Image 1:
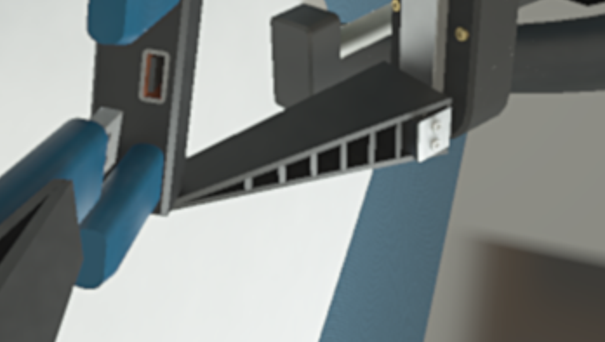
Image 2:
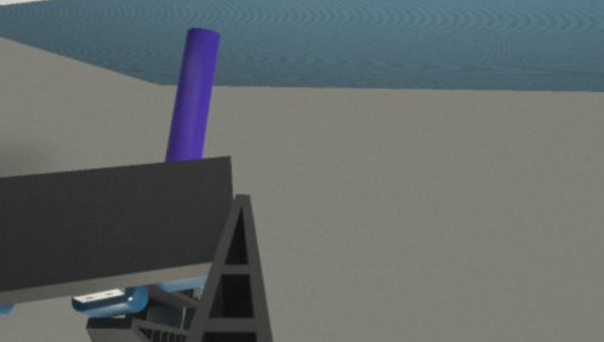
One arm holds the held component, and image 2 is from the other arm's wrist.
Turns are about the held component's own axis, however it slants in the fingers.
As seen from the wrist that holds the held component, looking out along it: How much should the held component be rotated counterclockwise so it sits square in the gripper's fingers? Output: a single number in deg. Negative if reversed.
13
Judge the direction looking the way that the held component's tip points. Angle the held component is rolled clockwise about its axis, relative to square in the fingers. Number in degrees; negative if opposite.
13
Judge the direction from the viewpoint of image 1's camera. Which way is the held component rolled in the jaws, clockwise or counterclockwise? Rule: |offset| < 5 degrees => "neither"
clockwise
